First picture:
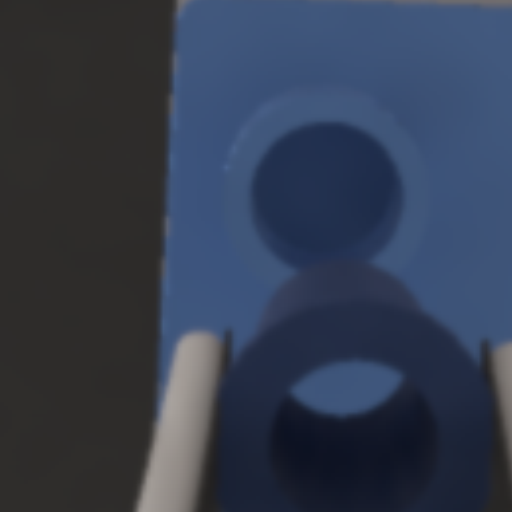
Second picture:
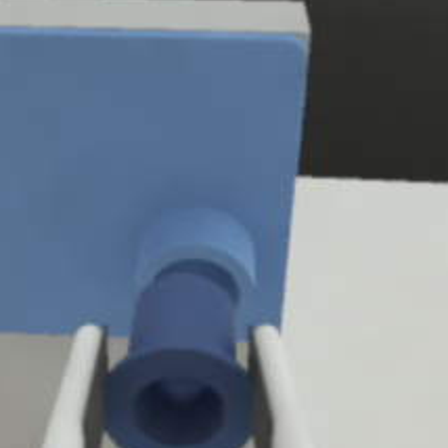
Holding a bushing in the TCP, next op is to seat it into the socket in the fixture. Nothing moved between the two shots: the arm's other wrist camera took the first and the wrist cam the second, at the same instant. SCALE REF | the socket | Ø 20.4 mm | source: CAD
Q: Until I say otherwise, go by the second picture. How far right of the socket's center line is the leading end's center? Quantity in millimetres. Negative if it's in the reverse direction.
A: -1.9
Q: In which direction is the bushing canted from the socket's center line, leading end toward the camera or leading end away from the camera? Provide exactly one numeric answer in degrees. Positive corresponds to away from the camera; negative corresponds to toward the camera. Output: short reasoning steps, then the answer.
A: If it were straight, the bushing would be seen about 37° from end-on
It's seen about 35° from end-on
Its rear end leans 37 - 35 = 2° toward the camera, so its leading end points away from the camera
Answer: 2
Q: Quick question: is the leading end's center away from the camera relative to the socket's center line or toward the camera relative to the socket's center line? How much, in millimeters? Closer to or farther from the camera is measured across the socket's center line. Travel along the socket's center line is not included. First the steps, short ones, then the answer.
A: Leading end at (184, 316), socket at (194, 296)
Gap along the axis ≈ 24.3 mm
Pushed straight in, it lands at (188, 249)
Its miss has a component of 46.3 px toward the camera
Scale that way ≈ 3.77 px/mm
Offset = 46.3 / 3.77 = 12.3 mm
Answer: Toward, 12.3 mm
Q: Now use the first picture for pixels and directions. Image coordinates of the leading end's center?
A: (342, 346)
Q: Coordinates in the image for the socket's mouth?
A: (326, 198)
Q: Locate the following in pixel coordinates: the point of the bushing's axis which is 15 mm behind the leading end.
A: (348, 394)
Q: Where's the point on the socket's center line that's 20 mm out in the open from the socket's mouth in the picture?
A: (333, 229)
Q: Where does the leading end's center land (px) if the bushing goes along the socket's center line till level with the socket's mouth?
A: (333, 292)
